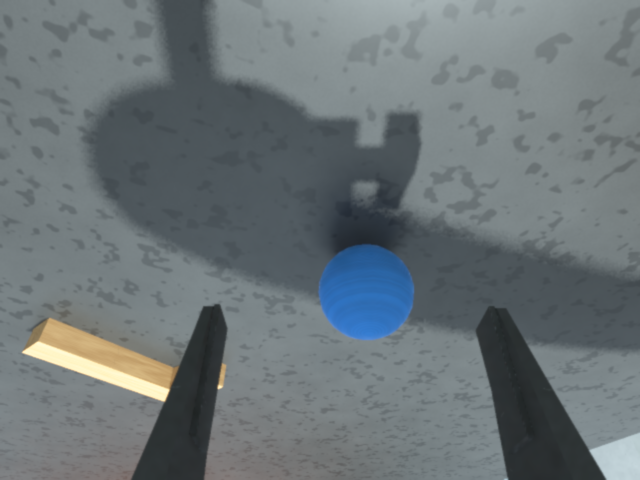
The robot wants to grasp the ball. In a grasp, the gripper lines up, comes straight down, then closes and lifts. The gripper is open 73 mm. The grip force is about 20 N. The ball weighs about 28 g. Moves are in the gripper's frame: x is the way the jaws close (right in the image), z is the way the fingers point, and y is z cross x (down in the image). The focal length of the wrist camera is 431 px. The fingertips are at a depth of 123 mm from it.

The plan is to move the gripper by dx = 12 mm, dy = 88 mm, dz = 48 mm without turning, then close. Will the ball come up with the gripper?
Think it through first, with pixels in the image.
Open fingertips: (289, 326) and (432, 326)
Their height above the table: 27 mm
Way in: clear.
The fingers overlap it by 9 mm from their tips.
They only catch its edge, so the first finger pushes it aside.
Answer: No.
